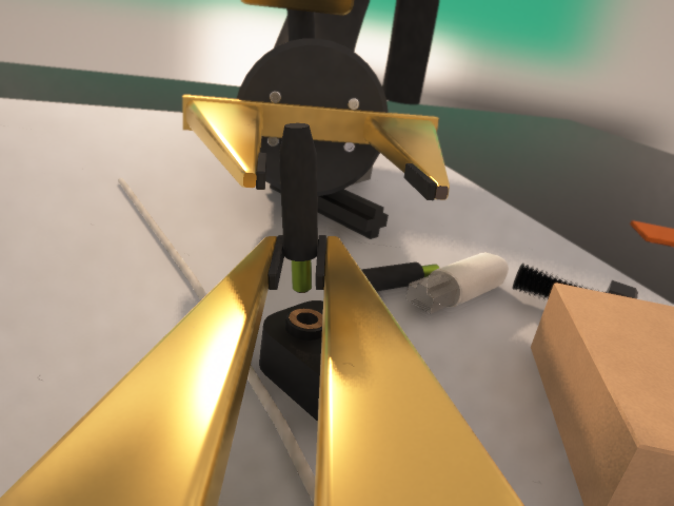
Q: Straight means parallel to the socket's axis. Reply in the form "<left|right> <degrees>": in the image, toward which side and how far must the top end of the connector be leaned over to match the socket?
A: right 9

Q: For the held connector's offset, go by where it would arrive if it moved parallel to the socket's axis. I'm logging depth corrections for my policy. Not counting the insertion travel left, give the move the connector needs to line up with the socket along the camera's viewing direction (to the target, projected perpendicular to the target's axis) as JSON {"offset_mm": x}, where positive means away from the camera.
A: {"offset_mm": -2}

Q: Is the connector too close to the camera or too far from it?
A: Too far

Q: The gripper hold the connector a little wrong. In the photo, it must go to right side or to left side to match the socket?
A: Right side

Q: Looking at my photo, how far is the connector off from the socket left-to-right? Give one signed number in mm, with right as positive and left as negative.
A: -3 mm
